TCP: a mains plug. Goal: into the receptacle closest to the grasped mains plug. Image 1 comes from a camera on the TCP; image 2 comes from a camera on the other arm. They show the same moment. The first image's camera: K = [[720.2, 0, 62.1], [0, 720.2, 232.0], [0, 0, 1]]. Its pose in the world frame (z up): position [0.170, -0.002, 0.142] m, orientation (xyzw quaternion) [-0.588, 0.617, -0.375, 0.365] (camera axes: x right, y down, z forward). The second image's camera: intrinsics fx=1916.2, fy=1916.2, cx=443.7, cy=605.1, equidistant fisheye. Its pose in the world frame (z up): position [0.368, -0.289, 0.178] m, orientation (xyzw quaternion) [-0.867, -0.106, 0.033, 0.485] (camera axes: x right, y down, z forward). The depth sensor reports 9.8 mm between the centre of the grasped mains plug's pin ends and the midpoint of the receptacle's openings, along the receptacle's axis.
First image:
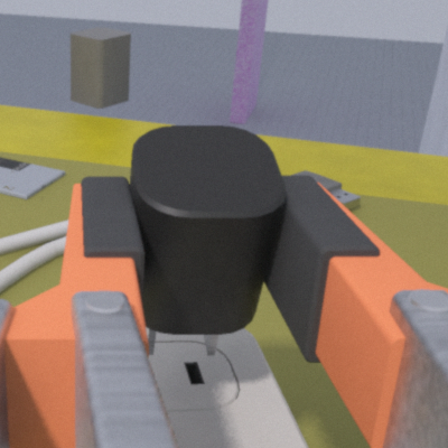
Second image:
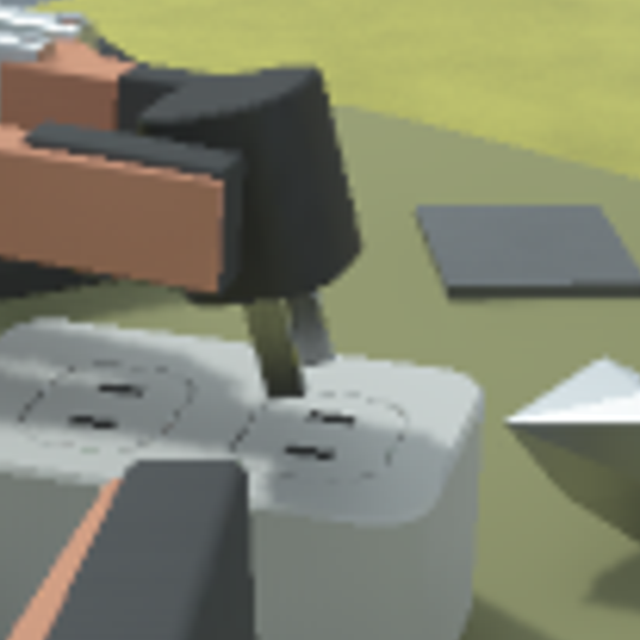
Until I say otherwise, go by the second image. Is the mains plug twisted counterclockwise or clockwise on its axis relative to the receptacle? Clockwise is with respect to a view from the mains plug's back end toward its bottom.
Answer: Clockwise
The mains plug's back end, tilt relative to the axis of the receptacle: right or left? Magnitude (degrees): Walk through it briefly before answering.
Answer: Bottom at (302, 380)
30 mm back along its center line: (255, 198)
If it were straight, that would be at (304, 197)
The difference has a component of 49.3 px left
At about 6.75 px/mm, that's 49.3 / 6.75 = 7.3 mm
Its back end leans asin(7.3 / 30) = 14° that way, so its bottom points right
So: 14 deg left
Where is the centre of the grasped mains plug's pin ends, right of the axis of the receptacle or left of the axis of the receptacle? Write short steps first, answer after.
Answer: Bottom at (302, 380), receptacle at (320, 434)
Gap along the axis ≈ 9.8 mm
Pushed straight in, it lands at (301, 437)
Its miss has a component of 19.6 px left
Scale that way ≈ 6.38 px/mm
Offset = 19.6 / 6.38 = 3.1 mm
So: Left
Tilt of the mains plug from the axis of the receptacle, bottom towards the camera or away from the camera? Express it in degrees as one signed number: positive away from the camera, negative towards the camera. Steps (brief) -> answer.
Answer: If it were straight, the mains plug would be seen about 65° from end-on
It's seen about 70° from end-on
Its back end leans 70 - 65 = 5° away from the camera, so its bottom points towards the camera
So: -5
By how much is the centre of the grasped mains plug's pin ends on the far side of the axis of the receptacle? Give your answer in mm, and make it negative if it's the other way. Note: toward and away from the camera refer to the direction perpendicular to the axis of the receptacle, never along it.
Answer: -0.9
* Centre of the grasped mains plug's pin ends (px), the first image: (178, 344)
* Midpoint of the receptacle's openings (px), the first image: (165, 374)
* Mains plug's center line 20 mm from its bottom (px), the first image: (189, 278)
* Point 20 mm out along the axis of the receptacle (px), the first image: (170, 296)
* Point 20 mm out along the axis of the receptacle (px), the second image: (323, 317)
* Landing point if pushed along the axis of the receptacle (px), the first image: (175, 381)
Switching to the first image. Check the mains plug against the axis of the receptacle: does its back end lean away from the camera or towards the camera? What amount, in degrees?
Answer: 15 deg towards
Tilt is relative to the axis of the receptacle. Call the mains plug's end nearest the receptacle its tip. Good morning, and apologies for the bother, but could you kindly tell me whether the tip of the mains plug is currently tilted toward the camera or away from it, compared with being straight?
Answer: Away
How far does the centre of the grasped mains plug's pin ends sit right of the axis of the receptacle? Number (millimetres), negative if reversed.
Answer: 2.3
